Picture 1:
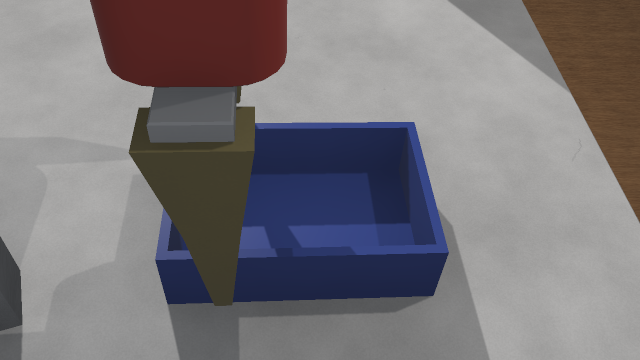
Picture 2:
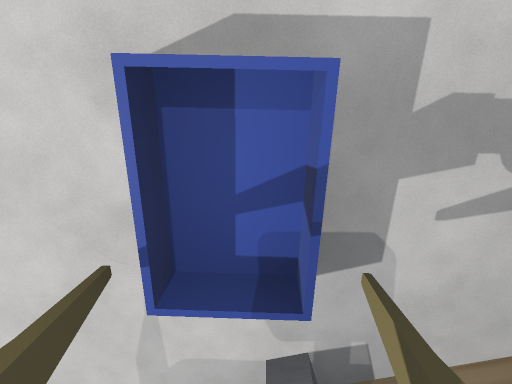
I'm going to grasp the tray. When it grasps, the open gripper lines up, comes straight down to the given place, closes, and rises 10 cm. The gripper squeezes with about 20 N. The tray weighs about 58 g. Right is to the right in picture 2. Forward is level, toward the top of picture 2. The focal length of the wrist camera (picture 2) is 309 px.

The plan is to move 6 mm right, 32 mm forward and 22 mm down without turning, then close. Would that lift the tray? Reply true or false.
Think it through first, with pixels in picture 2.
Open fingertips: (135, 181) and (370, 187)
Their height above the table: 10 mm
Way in: clear.
The fingers overlap it by 21 mm from their tips.
Width at the pads: 75 mm
Once gripped, the pads press on it head-on.
Weight: about 58 g
Center of mass: (232, 190), 3 mm horizontally from the middle of where it's gripped
The pads can hold that.
Answer: true
